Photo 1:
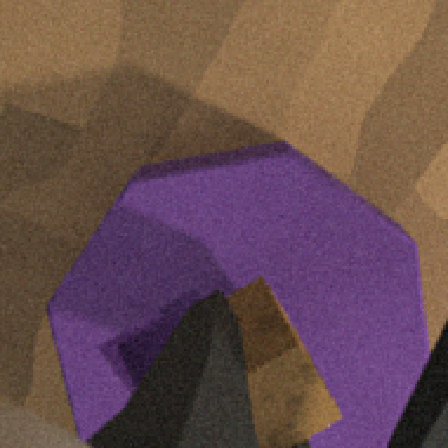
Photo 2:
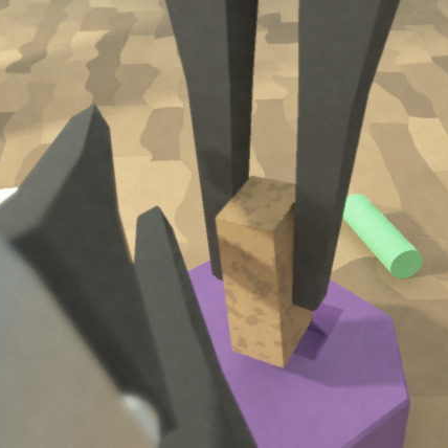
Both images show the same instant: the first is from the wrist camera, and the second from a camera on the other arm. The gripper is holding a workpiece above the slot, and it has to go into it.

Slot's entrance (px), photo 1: (170, 355)
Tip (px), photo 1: (238, 329)
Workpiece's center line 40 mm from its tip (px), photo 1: (265, 406)
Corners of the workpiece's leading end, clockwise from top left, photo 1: (178, 325), (262, 274), (298, 333), (216, 383)
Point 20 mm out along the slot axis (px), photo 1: (162, 389)
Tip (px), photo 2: (272, 334)
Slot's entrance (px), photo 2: (297, 323)
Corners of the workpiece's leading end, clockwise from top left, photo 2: (263, 304), (312, 319), (283, 368), (232, 350)
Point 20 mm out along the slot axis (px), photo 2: (300, 266)
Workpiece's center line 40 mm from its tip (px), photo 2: (262, 211)
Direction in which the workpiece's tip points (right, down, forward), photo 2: [0.17, 0.85, 0.50]
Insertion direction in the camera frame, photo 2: [0.07, 0.88, 0.47]
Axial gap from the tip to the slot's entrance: 8.1 mm
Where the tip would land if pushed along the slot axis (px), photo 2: (271, 357)
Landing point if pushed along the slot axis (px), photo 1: (239, 318)

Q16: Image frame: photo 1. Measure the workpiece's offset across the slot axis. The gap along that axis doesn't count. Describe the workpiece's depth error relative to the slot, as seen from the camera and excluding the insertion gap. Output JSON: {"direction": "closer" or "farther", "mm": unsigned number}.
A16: {"direction": "closer", "mm": 10.0}

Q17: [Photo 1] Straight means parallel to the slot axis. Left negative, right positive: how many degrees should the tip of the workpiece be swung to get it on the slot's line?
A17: 6°

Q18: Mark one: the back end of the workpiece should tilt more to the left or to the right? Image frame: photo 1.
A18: left

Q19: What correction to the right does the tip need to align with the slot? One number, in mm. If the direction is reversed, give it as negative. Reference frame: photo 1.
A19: -12.8

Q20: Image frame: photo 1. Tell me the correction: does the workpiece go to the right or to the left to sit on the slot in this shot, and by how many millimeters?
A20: To the left, 12.8 millimeters

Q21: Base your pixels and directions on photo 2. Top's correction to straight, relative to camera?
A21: 4° away from the camera.

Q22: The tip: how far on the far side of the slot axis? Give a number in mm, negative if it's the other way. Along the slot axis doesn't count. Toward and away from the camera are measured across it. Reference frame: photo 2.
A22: -15.0

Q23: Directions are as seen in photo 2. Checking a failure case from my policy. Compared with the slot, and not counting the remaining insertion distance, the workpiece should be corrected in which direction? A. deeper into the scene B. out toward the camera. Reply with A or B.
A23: A
